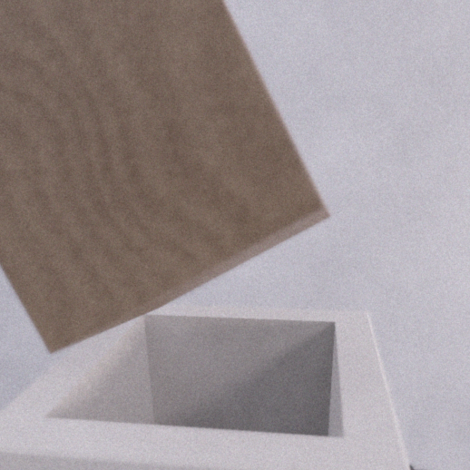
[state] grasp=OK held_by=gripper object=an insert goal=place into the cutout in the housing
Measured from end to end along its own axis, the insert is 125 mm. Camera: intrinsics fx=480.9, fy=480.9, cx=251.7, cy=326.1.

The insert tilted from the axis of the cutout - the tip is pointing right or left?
Right
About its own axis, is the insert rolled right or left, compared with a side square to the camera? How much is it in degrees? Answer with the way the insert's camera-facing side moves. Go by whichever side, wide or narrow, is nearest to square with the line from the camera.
15.1° left
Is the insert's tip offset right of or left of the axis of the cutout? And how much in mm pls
0 mm
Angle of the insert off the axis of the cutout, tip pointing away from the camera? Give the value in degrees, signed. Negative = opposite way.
-18.1
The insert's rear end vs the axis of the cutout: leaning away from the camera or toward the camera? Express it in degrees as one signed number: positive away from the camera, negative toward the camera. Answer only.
18.1
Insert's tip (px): (216, 272)
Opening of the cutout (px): (218, 360)
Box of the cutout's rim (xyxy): [43, 314, 344, 438]
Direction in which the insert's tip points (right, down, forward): [0.46, 0.88, 0.09]
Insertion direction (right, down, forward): [0.01, 0.93, 0.37]
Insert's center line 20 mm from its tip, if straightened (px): (210, 104)
